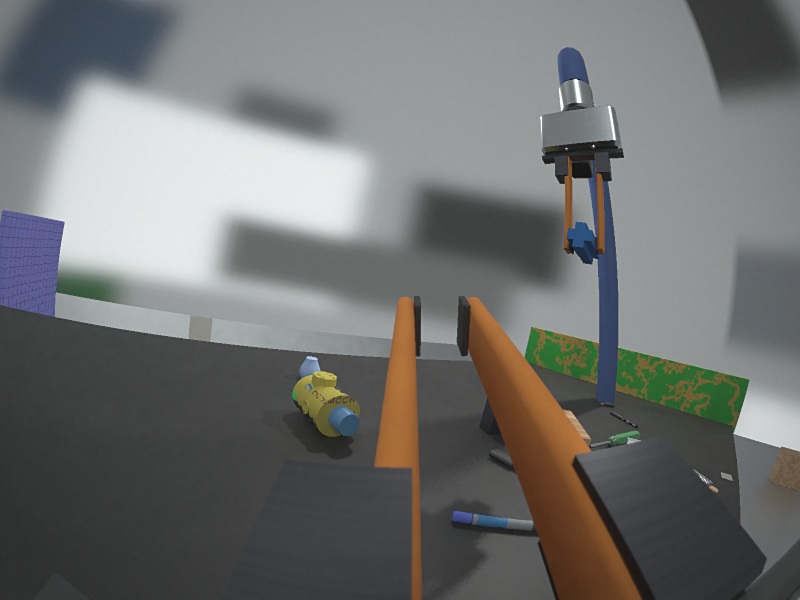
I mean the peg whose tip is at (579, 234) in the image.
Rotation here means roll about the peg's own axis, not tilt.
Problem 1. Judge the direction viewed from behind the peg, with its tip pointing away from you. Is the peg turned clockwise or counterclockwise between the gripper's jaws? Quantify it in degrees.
counterclockwise, 6°
